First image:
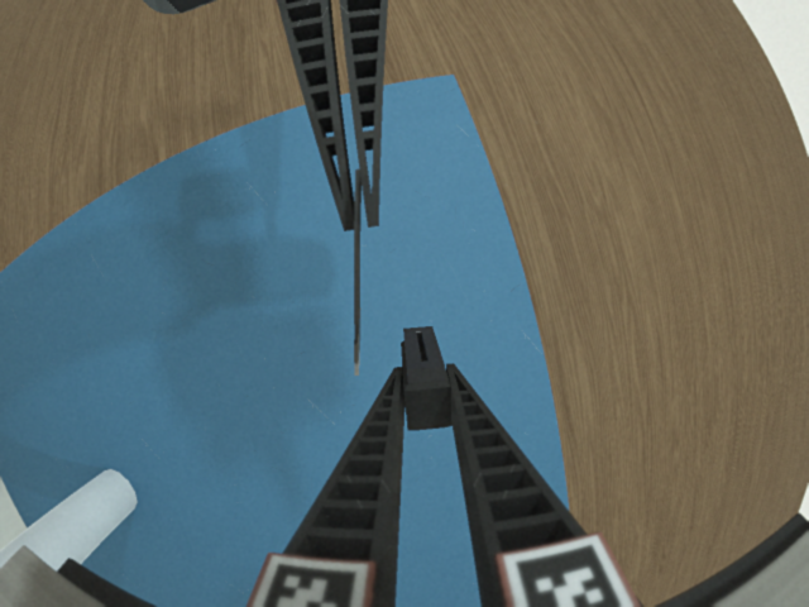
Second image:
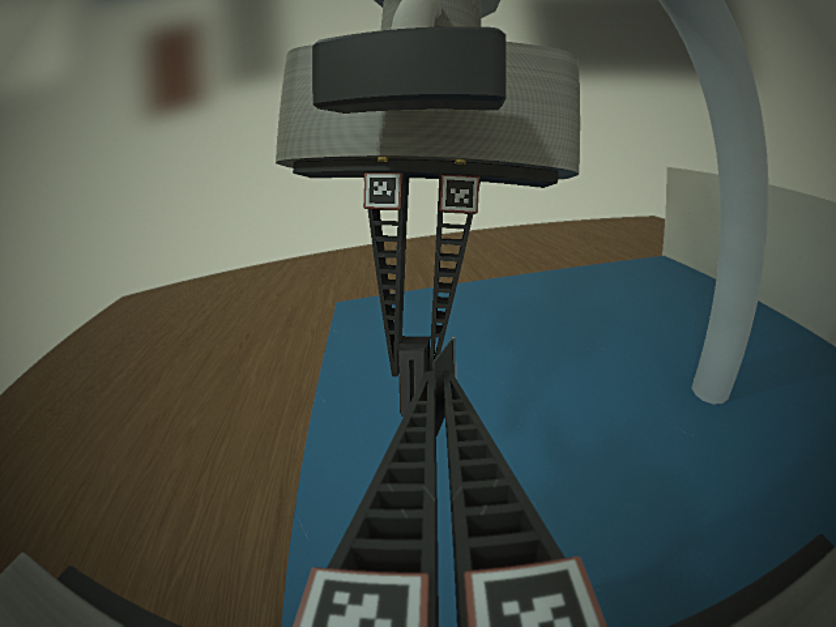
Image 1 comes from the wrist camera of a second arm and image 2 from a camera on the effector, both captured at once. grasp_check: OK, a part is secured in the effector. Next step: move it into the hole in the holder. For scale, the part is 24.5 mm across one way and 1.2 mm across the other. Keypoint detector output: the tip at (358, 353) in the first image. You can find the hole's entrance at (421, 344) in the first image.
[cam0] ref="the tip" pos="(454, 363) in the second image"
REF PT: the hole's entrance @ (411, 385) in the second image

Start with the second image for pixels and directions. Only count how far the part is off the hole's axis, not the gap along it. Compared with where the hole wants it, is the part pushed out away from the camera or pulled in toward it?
Pulled in

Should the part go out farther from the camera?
Yes

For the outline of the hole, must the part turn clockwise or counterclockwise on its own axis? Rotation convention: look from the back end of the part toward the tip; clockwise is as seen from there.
clockwise

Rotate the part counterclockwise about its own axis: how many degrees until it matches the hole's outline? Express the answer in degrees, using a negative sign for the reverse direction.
-3

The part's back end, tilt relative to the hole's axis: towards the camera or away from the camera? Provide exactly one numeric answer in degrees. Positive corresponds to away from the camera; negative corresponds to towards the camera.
-5

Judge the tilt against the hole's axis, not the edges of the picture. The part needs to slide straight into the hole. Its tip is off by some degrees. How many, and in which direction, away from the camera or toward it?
5 degrees, away from the camera.
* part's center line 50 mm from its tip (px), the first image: (358, 186)
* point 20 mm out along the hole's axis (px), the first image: (417, 289)
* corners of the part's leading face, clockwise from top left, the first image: (357, 334), (360, 334), (358, 375), (354, 375)
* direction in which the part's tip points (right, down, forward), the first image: [-0.05, 0.93, 0.38]
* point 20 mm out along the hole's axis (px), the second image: (406, 402)
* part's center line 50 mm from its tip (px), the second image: (437, 395)
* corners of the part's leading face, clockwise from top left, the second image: (452, 336), (455, 336), (456, 388), (454, 388)
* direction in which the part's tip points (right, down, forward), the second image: [0.20, -0.06, 0.98]
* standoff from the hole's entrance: 4.9 mm
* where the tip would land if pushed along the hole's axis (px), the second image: (454, 359)
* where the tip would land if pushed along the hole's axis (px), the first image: (360, 367)
